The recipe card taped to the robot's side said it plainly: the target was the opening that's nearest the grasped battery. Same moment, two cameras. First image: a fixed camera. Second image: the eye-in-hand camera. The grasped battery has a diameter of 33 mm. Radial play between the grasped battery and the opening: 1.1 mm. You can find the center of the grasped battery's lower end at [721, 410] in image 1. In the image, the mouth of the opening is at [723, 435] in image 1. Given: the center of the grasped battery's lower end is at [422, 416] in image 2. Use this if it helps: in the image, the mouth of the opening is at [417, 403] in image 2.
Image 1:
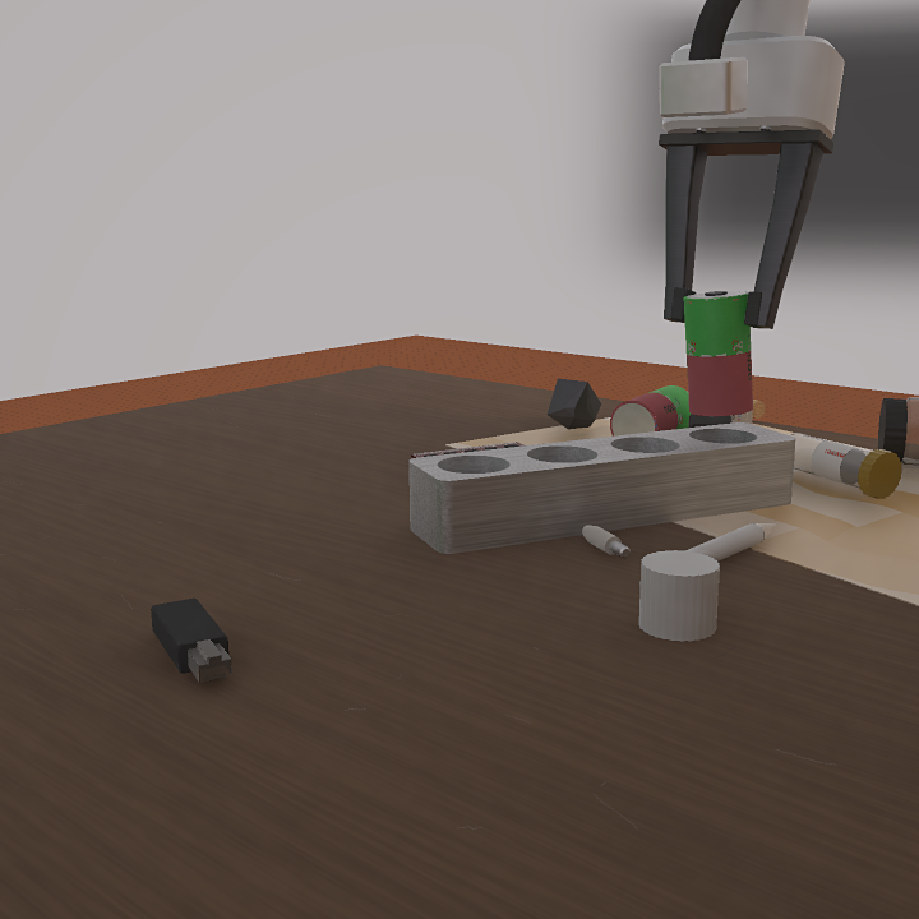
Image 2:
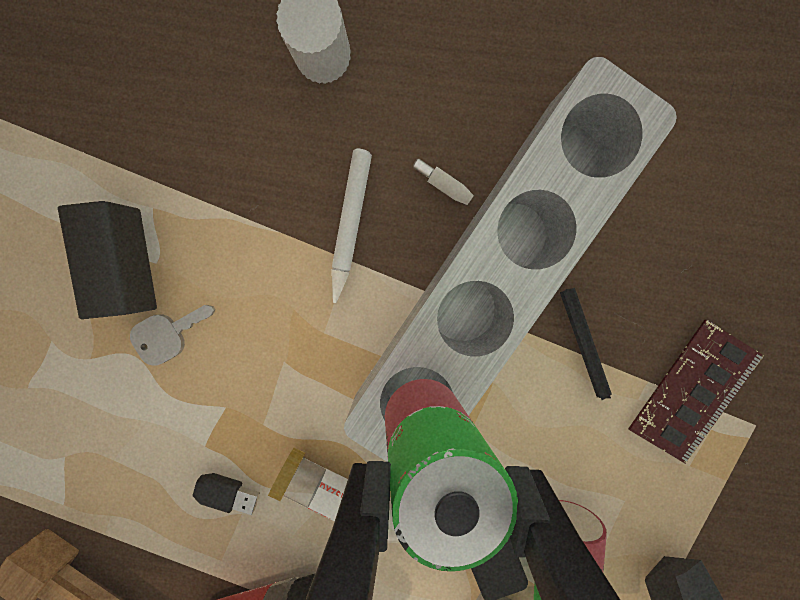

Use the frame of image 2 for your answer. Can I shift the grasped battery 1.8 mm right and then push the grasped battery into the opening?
Not yet. That move goes the wrong way. Swing the grasped battery's rear end 5° left, pivoting on its tip. Move the grasped battery 1.8 mm left. Then push it straight in.

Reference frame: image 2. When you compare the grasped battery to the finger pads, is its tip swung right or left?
Left
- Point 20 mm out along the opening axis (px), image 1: [725, 398]
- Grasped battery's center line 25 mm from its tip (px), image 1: [719, 363]
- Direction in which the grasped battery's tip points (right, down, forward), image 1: [0.09, 0.97, 0.22]
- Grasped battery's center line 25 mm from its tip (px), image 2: [432, 444]
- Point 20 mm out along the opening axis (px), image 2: [419, 422]
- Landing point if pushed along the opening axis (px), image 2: [421, 403]
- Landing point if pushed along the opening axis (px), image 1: [719, 435]
